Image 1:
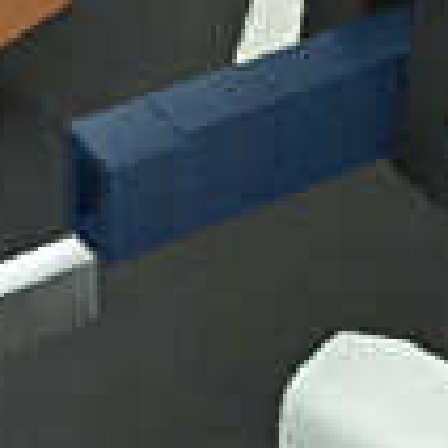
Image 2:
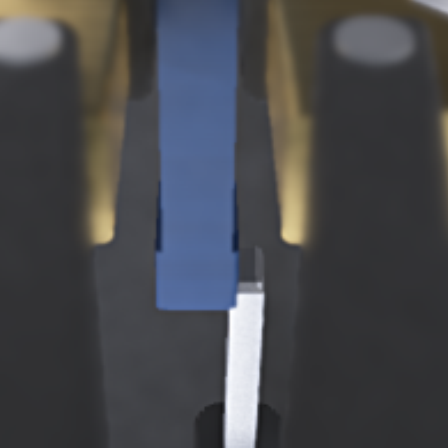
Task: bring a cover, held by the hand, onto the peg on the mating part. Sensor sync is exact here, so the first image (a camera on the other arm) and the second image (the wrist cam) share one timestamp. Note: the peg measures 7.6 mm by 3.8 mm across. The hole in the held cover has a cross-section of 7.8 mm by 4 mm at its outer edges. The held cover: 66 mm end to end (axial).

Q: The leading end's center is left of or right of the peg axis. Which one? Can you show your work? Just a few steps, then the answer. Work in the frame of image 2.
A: Leading end at (197, 273), peg at (246, 264)
Gap along the axis ≈ 2.8 mm
Pushed straight on, it lands at (197, 291)
Its miss has a component of 49.0 px left
Scale that way ≈ 9.2 px/mm
Offset = 49.0 / 9.2 = 5.3 mm
So: left
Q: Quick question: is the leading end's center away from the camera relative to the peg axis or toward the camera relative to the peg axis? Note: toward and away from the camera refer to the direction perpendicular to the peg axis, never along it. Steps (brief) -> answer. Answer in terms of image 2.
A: Image 2: leading end at (197, 273), peg at (246, 264)
Image 1: leading end at (86, 196), peg at (91, 274)
Let g be the gap along the axis, d the offset away from image 2's camera, and s the offset to the right in image 2
s ≈ -5.3 mm
In image 2 it looks -1.1 mm out along the axis: 0.74 g + 0.67 d + 0.02 s = -1.1
In image 1 it looks 2.3 mm out along the axis: 0.92 g - 0.28 d + 0.28 s = 2.3
Solving: g = 2.7 mm, d = -4.5 mm
So: toward
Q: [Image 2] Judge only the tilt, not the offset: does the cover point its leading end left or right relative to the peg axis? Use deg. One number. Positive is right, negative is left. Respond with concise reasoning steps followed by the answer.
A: Leading end at (197, 273)
30 mm back along its center line: (197, 29)
If it were straight, that would be at (197, 31)
The difference has a component of 0.1 px right
At about 10.94 px/mm, that's 0.1 / 10.94 = 0.0 mm
Its tail end leans asin(0.0 / 30) = 0° that way
So: 0
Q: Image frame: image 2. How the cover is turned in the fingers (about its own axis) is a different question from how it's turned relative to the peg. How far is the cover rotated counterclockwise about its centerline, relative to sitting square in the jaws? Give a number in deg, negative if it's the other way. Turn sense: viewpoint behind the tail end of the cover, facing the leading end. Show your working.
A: Across its leading end, its midline runs from (158, 272) to (235, 272)
Square in the fingers, that would run from (158, 272) to (235, 272)
So it's rolled about 0°
So: 0
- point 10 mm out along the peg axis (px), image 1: (180, 238)
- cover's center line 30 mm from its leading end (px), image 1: (343, 101)
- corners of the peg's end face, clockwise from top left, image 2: (232, 244), (259, 244), (261, 286), (232, 286)
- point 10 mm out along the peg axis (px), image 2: (249, 196)
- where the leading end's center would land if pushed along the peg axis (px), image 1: (61, 206)
